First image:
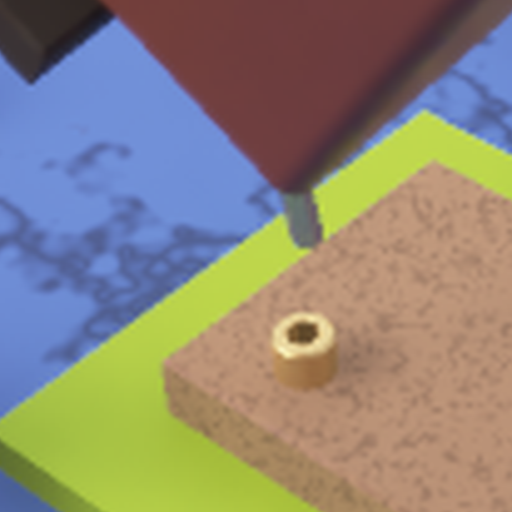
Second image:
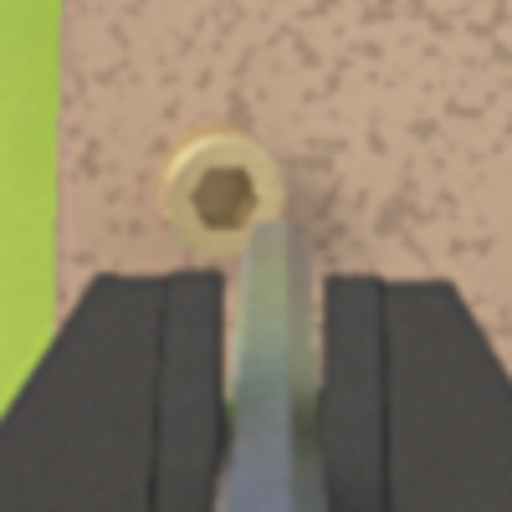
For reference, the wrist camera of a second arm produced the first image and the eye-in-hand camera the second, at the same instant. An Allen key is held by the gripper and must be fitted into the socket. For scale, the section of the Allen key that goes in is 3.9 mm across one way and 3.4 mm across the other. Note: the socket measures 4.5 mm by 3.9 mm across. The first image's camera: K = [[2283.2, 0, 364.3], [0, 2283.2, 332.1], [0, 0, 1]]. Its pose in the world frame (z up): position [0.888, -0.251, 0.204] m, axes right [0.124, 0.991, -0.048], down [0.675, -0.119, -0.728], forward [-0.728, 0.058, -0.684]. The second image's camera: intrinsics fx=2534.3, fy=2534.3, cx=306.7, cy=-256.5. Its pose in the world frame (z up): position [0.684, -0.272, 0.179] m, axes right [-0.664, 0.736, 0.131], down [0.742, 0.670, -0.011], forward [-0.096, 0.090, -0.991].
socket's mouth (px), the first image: (303, 333)
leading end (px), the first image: (308, 239)
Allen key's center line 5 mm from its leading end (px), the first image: (300, 208)
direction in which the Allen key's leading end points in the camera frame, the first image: [0.16, 0.67, 0.72]
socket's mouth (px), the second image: (225, 197)
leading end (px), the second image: (275, 248)
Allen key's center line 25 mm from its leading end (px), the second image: (273, 326)
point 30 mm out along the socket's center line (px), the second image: (284, 296)
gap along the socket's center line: 13.8 mm
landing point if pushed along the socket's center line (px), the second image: (249, 207)
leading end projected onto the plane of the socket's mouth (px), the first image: (315, 328)
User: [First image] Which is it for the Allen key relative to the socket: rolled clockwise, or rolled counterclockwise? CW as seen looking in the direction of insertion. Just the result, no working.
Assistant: counterclockwise
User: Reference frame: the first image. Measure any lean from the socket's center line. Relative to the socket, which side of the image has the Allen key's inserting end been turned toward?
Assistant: Right
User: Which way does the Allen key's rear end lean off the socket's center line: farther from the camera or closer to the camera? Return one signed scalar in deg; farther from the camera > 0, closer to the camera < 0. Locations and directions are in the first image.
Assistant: -3
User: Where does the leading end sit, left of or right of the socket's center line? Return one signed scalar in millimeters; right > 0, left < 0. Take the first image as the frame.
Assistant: 1.5
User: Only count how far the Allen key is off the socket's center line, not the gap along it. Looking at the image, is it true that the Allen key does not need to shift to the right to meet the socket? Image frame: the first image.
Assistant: Yes
